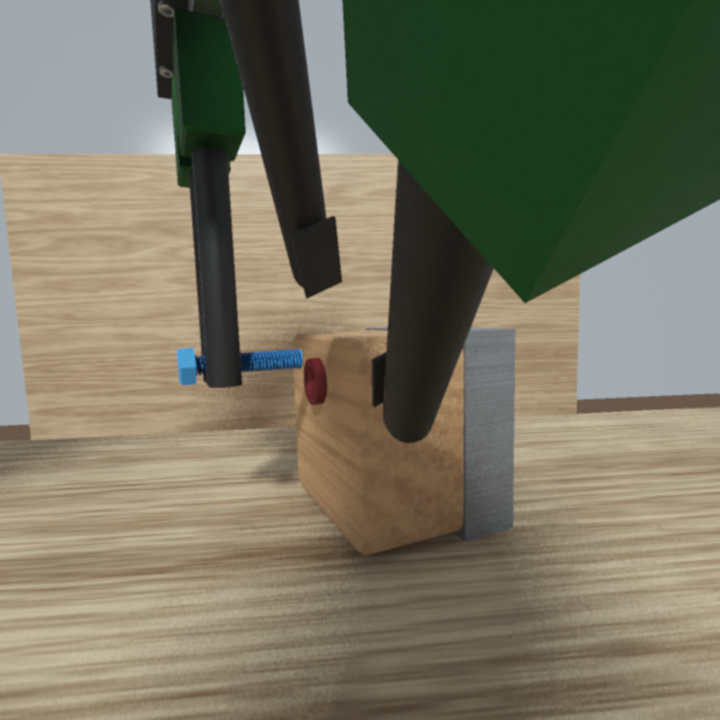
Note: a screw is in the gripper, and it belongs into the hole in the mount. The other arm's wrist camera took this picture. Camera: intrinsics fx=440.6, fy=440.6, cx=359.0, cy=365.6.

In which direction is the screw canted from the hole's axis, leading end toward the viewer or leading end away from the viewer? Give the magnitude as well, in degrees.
0 deg

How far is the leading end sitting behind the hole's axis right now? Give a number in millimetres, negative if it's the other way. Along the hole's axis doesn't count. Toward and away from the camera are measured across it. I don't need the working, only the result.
-1
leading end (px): [300, 358]
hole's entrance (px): [310, 381]
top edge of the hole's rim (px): [309, 370]
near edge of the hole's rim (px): [313, 381]
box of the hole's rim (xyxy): [306, 370, 313, 393]
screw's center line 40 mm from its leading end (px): [190, 366]
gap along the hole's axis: 4 mm
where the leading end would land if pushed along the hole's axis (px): [309, 358]
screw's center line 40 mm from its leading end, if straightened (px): [190, 366]
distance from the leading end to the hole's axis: 9 mm
